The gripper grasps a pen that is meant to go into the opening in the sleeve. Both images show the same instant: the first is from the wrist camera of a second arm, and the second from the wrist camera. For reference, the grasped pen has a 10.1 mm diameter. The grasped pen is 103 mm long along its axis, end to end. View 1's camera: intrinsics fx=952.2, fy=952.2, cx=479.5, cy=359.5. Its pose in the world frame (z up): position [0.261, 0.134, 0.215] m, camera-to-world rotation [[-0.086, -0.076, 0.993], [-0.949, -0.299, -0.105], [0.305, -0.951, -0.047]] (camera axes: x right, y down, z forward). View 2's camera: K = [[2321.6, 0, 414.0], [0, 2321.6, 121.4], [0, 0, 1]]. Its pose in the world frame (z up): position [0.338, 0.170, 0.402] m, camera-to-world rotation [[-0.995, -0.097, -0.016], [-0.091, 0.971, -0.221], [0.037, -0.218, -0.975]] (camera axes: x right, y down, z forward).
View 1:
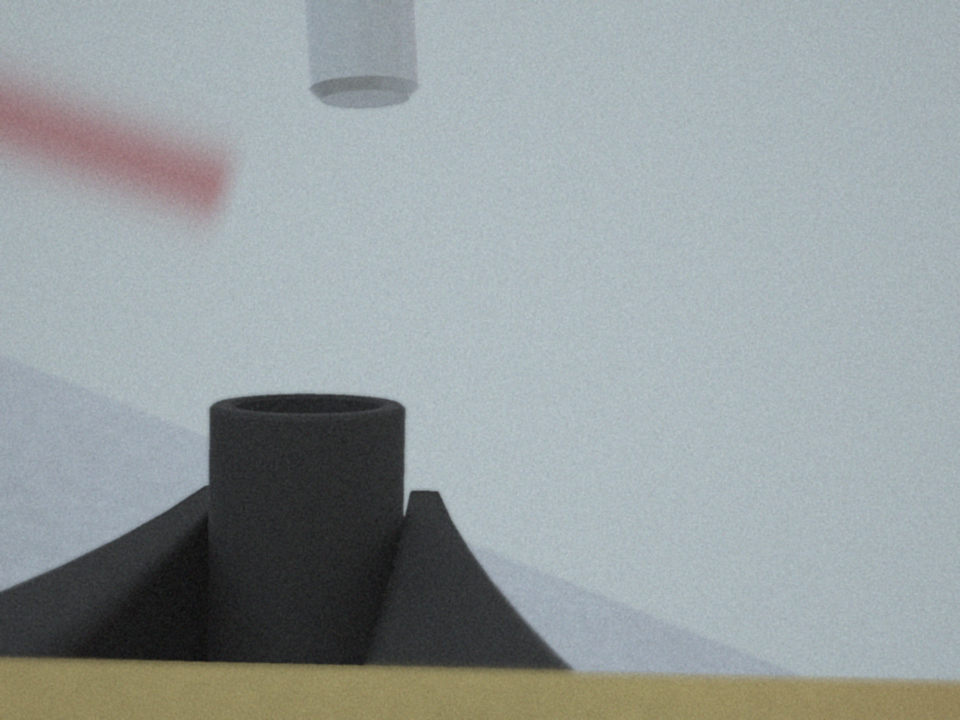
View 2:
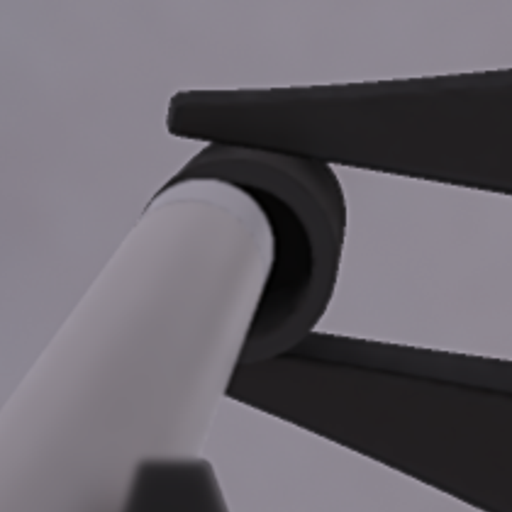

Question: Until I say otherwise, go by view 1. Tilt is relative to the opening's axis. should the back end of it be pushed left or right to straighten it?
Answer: right

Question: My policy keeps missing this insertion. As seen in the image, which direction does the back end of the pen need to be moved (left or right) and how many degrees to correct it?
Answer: Right, 4.3 degrees

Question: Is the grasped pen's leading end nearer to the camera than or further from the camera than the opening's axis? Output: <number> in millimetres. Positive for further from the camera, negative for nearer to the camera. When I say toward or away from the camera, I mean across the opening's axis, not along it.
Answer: 0.4
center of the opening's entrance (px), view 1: x=309, y=403
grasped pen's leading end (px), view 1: x=365, y=99
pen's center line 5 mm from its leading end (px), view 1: x=362, y=44
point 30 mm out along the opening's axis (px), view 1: x=312, y=74
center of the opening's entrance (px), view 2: x=234, y=261
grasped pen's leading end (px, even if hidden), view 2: x=205, y=244
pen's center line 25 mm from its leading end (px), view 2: x=165, y=319
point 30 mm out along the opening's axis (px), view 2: x=206, y=313
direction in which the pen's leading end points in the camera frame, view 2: [0.01, -0.14, 0.99]
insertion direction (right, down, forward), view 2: [-0.01, -0.07, 1.00]
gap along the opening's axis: 28.1 mm
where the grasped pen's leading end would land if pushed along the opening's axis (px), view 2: x=231, y=206
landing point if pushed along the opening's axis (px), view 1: x=361, y=403

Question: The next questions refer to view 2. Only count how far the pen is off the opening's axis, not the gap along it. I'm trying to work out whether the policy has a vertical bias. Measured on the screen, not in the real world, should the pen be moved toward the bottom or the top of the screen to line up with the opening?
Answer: Bottom

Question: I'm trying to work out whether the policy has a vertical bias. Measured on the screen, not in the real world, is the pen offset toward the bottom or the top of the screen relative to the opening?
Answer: Top
